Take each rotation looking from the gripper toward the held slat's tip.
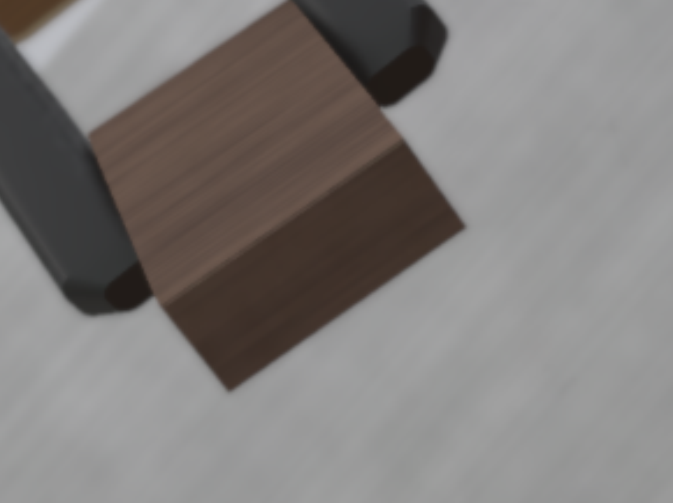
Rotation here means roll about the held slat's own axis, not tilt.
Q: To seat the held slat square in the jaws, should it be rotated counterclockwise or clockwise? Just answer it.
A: Clockwise
